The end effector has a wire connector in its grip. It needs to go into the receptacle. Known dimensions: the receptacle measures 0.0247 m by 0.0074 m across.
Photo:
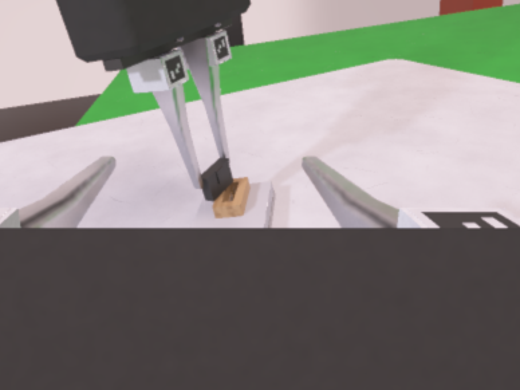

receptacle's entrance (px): [230, 191]
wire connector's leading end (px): [220, 190]
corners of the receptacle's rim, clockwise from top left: [228, 182], [239, 181], [233, 201], [221, 202]
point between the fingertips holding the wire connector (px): [213, 176]
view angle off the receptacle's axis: 62.6 degrees
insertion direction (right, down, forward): [0.24, 0.91, 0.33]
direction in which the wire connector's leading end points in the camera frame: [0.25, 0.89, 0.37]
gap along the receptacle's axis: 0.0012 m
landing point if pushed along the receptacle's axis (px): [220, 192]
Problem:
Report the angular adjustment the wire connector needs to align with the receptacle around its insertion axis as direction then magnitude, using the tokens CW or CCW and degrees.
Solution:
CCW 22.7
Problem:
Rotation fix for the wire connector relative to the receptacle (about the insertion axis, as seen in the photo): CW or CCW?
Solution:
CCW
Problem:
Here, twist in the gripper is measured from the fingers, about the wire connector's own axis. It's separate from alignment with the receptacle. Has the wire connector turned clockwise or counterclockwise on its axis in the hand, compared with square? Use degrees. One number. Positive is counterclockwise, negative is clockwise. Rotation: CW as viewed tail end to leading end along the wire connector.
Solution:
0.0
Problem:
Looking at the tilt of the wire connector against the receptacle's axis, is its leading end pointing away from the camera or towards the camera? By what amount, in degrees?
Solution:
away, 2.5 degrees
